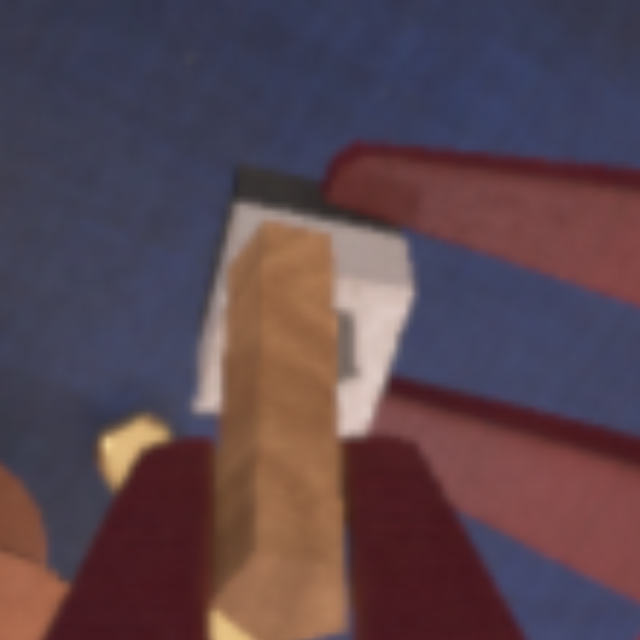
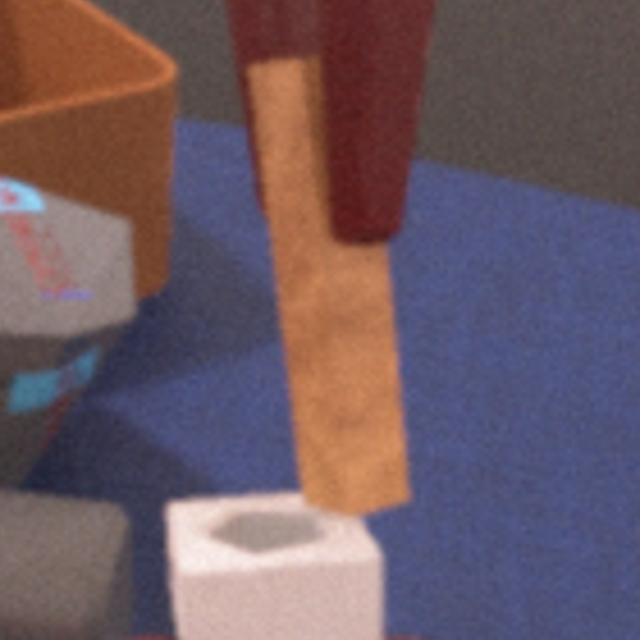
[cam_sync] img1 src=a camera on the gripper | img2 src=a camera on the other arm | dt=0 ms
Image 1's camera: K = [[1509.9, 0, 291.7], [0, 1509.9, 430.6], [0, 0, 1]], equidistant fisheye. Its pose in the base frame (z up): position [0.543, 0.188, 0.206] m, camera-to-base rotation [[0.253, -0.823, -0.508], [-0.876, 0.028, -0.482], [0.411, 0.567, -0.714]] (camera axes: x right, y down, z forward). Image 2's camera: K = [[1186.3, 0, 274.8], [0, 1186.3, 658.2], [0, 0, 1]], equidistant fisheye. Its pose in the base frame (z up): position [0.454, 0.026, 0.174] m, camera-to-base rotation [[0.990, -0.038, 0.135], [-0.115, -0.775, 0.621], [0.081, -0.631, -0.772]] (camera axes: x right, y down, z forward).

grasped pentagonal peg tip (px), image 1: [286, 264]
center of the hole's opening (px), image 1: [302, 352]
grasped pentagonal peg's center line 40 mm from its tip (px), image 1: [284, 550]
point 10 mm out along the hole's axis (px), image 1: [304, 406]
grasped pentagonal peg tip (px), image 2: [358, 496]
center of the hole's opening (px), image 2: [268, 526]
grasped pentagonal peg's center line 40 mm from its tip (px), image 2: [316, 115]
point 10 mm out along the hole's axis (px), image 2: [265, 432]
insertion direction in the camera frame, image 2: [0.02, 0.88, 0.47]
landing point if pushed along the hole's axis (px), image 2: [357, 504]
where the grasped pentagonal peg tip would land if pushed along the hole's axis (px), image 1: [286, 260]

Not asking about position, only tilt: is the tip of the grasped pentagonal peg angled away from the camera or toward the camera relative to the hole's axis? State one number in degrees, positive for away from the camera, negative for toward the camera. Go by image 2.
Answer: 1.2

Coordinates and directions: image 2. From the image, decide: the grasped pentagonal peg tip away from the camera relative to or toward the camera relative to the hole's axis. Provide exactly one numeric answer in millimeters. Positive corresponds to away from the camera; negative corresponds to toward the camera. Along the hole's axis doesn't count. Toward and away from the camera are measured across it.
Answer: 6
